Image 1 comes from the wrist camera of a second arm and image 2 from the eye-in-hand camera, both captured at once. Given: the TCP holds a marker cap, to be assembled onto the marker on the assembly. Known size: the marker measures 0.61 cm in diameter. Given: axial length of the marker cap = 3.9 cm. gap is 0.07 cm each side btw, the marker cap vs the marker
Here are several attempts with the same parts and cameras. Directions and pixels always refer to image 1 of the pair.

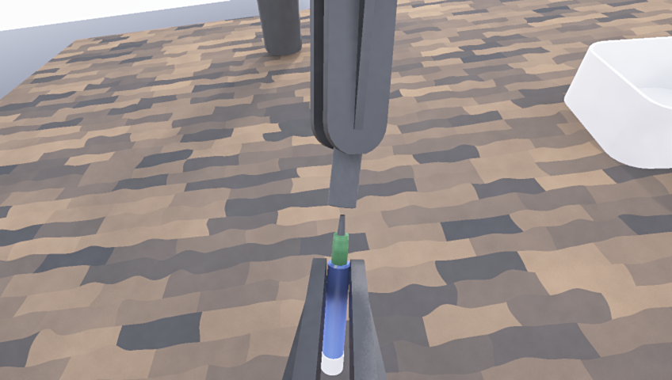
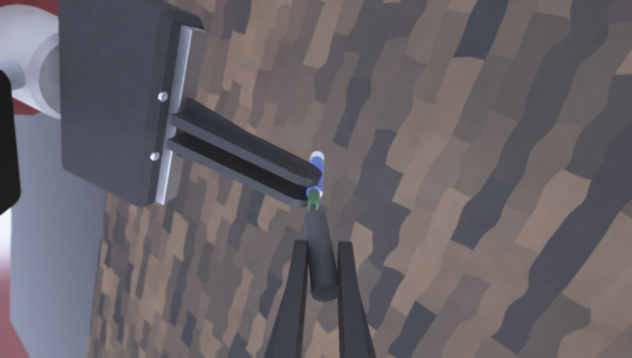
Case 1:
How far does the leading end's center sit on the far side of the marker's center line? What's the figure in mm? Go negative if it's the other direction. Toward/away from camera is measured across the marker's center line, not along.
1.3
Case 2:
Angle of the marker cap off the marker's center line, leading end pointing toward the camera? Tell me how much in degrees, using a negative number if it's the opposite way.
10
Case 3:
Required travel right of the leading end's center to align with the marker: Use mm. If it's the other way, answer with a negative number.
0.5
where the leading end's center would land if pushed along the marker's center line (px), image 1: (341, 214)

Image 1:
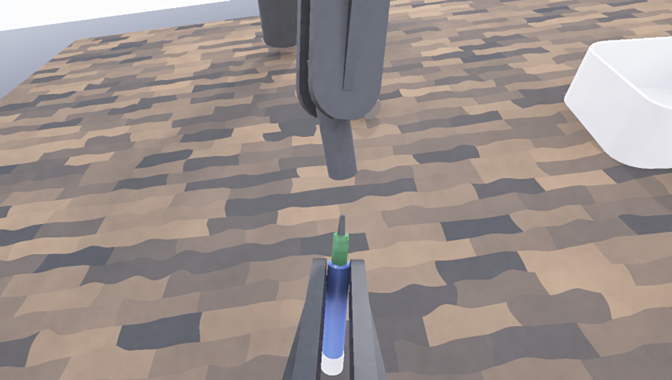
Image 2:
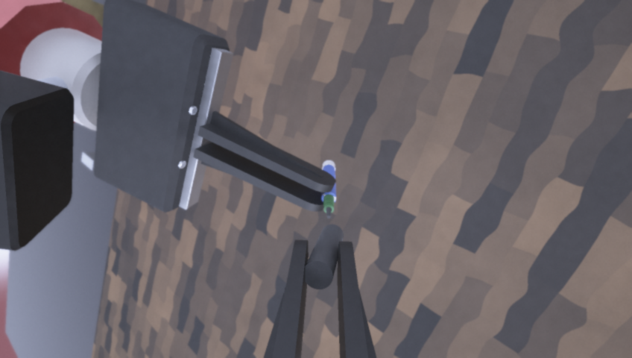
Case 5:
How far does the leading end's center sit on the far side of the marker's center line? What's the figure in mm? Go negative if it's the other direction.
1.5
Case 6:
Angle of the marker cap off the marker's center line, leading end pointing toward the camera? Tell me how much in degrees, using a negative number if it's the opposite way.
-14
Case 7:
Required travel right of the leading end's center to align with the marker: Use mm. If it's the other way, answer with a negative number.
0.8
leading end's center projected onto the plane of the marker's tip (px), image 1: (340, 213)

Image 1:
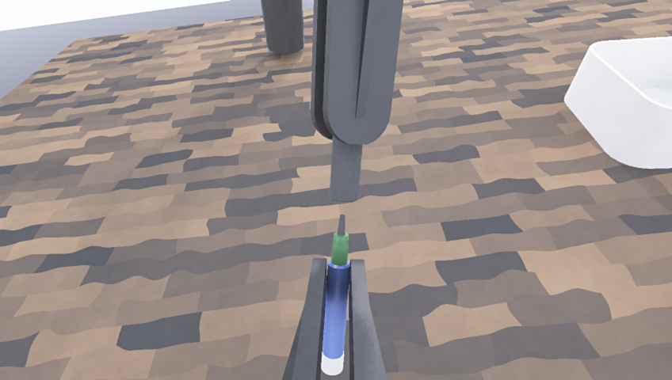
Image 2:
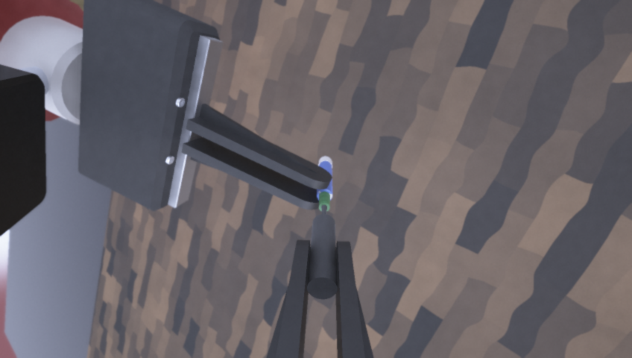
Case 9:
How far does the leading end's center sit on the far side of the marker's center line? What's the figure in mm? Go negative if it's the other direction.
0.0
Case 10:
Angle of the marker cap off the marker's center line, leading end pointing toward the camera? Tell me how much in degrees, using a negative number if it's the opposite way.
0
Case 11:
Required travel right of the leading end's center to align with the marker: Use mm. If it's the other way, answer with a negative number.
0.0
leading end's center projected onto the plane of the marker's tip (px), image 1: (342, 215)

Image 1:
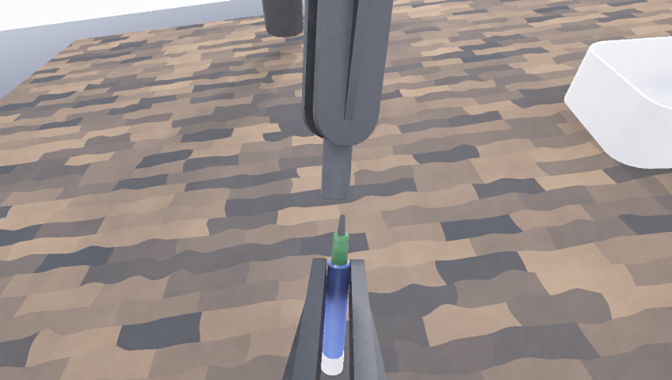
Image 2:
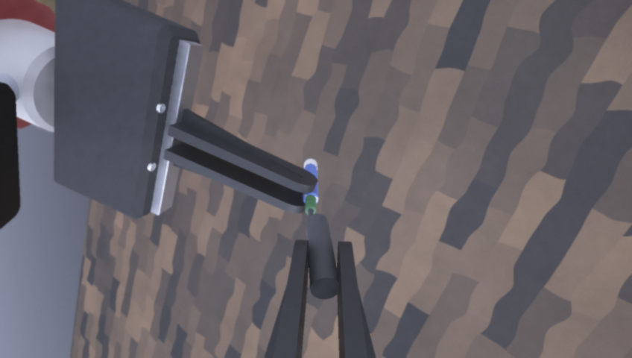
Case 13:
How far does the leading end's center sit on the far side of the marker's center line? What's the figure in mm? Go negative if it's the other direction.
1.9
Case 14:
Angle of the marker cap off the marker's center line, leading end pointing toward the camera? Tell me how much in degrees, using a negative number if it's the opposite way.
3
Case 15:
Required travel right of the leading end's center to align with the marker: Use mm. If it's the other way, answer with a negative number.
3.1
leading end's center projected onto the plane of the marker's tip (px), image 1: (334, 213)

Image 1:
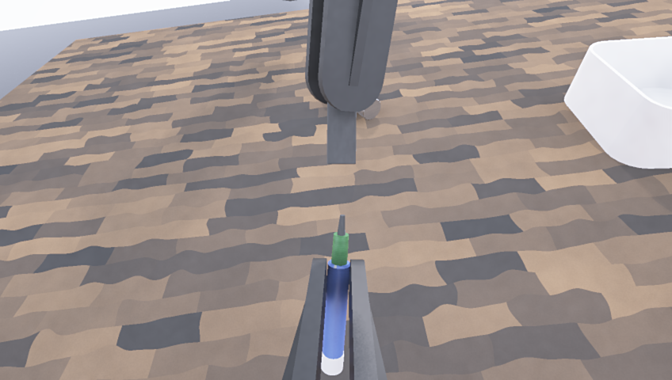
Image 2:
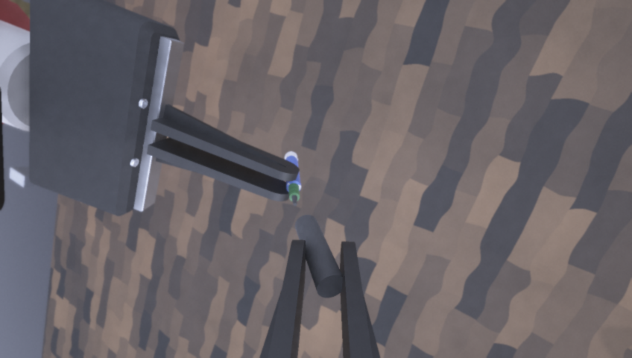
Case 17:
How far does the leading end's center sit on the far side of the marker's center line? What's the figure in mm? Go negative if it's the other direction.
3.8
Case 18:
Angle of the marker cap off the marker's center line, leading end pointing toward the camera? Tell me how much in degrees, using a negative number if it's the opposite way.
8
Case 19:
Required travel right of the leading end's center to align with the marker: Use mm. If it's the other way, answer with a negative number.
1.7
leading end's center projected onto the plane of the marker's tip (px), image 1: (338, 211)
